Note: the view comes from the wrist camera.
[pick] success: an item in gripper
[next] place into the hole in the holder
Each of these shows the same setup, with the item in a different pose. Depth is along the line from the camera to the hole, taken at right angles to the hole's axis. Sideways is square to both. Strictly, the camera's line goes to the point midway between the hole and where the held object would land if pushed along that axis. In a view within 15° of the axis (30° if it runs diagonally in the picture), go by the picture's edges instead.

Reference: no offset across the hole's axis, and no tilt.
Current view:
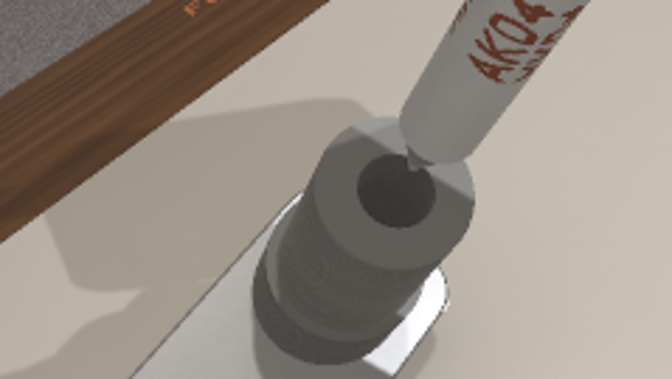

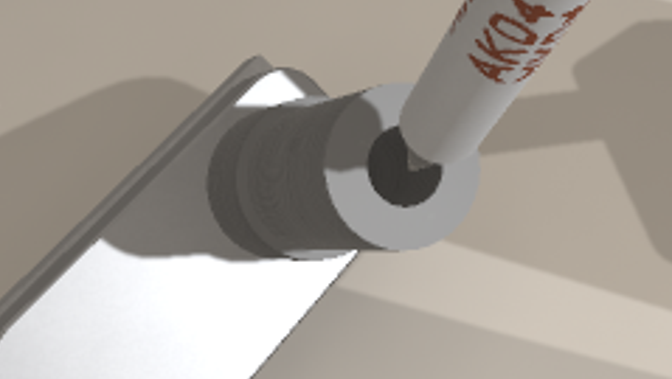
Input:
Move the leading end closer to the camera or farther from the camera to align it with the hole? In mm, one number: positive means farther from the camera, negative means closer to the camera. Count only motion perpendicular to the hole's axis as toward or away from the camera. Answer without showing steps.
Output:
-0.1

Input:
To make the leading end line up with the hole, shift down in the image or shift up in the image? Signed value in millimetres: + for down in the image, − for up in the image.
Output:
-0.4

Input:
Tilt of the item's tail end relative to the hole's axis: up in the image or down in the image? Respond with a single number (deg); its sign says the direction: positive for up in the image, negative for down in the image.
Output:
20.2

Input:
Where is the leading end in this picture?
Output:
(412, 167)

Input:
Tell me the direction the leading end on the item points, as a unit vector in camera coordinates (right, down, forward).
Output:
[-0.39, 0.44, 0.81]

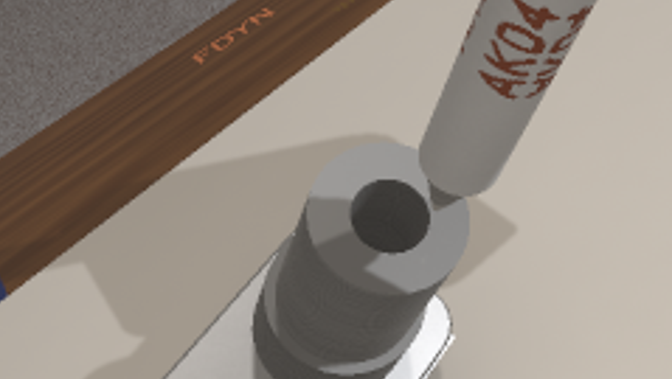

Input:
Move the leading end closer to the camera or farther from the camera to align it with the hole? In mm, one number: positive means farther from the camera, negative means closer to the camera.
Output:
0.2

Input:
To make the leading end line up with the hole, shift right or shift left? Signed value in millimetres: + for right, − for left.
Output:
-5.7

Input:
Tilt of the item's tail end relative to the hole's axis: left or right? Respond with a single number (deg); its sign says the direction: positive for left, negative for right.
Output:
2.8

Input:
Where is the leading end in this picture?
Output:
(436, 207)

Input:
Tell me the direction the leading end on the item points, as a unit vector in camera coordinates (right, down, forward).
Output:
[-0.33, 0.54, 0.78]

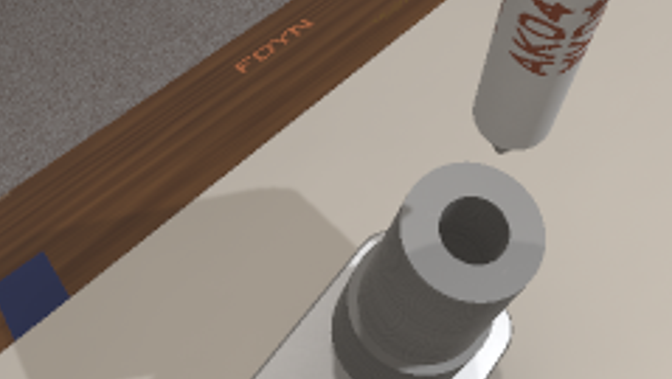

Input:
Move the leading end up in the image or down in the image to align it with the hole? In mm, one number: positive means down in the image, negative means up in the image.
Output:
4.3

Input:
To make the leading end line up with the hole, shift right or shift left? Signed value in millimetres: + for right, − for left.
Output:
2.5

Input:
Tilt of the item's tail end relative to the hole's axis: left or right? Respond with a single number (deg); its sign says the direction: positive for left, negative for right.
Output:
9.3

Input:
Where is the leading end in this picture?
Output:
(499, 151)

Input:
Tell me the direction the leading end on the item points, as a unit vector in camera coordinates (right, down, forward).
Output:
[-0.21, 0.42, 0.89]

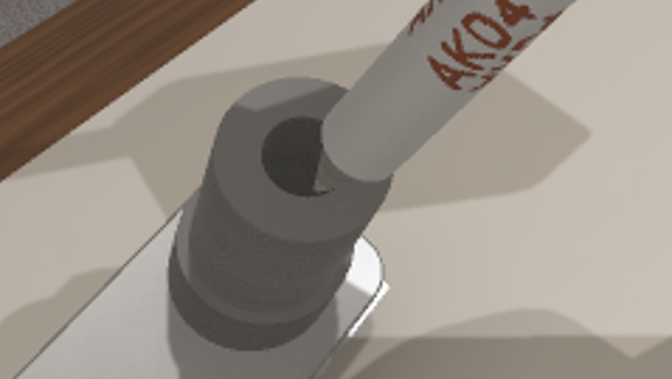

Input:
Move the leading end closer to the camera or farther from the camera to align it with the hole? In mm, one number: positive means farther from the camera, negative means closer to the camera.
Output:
4.2

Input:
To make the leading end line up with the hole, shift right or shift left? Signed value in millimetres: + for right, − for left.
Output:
-3.6

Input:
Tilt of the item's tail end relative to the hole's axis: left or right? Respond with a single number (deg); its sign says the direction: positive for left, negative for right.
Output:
-9.6

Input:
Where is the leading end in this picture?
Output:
(317, 188)

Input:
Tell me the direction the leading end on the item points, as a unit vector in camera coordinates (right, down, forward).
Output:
[-0.57, 0.47, 0.67]

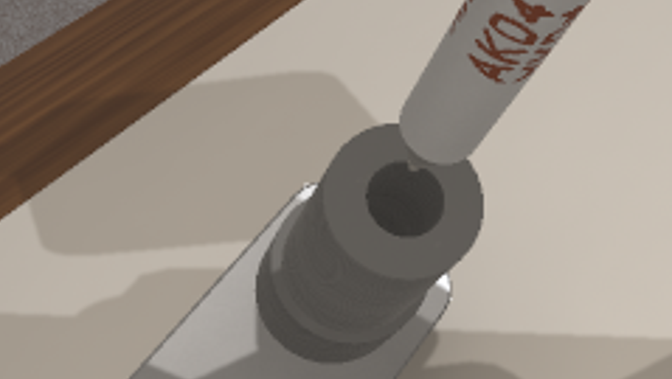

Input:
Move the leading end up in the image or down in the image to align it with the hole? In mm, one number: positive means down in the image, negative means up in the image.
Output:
2.2

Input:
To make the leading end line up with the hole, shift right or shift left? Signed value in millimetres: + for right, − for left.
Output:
1.4

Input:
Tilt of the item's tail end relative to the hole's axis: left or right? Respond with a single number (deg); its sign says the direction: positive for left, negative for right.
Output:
0.9

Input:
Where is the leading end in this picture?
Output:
(412, 167)

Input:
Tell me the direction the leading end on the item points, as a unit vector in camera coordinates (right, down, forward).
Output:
[-0.39, 0.44, 0.81]

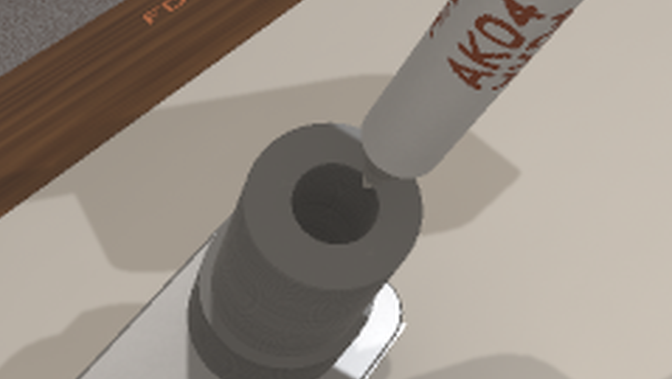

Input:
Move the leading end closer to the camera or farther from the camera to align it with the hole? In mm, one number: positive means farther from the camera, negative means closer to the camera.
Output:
-5.1

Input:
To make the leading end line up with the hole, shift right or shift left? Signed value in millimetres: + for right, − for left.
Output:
-2.5

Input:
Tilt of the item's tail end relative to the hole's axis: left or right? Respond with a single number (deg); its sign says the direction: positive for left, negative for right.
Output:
-3.7

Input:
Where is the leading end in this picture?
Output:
(366, 184)

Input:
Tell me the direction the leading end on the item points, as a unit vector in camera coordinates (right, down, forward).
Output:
[-0.48, 0.48, 0.74]
